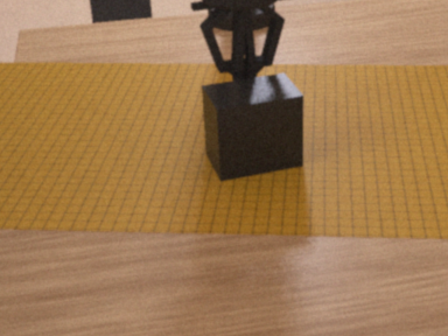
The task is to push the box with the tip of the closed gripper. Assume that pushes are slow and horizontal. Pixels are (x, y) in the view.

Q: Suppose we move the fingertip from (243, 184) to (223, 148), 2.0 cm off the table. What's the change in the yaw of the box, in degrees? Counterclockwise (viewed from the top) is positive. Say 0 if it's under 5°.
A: -24

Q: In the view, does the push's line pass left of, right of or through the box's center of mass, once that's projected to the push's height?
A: Left of it

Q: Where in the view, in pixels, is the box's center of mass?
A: (252, 126)

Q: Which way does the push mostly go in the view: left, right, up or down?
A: up
